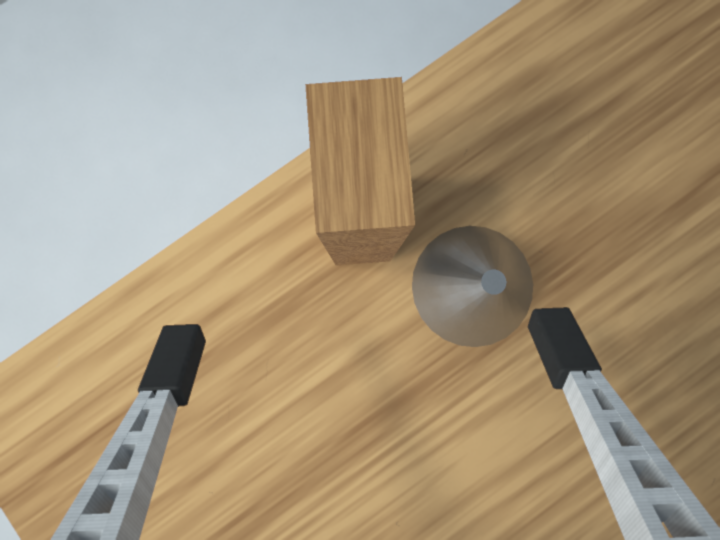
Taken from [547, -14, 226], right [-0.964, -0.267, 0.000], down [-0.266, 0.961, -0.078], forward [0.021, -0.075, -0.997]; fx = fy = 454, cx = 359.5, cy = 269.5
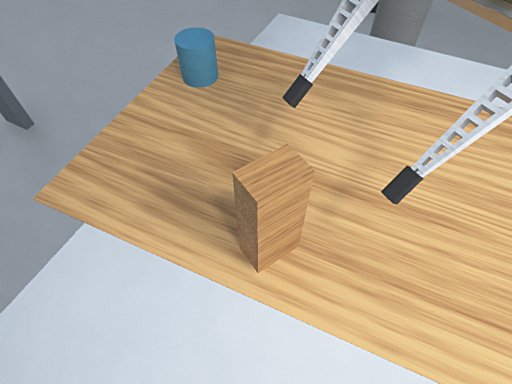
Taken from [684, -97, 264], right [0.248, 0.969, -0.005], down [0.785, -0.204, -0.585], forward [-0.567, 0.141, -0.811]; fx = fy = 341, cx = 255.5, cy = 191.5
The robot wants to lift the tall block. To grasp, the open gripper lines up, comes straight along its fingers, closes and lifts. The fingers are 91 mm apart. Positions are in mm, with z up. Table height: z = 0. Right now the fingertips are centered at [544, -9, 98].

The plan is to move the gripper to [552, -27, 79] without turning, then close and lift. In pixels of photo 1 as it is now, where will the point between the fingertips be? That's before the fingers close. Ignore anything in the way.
[357, 264]

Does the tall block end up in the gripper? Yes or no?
No

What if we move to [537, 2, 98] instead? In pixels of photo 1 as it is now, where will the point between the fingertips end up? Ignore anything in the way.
[380, 371]

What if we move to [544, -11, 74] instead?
[367, 317]

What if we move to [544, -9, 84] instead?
[366, 323]

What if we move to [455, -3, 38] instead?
[572, 392]
